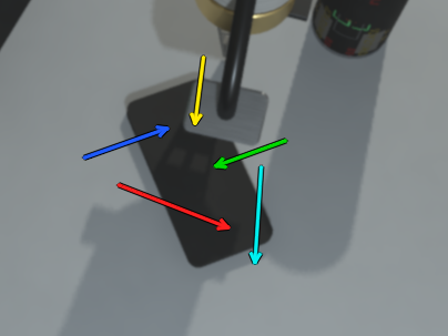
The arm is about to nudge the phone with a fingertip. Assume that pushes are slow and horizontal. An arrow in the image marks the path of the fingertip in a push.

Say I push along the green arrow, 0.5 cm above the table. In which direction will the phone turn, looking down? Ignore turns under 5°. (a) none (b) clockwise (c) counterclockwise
a

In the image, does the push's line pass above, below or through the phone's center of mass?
Through it

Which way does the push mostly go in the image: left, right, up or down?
left

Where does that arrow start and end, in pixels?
From (285, 140) to (215, 165)
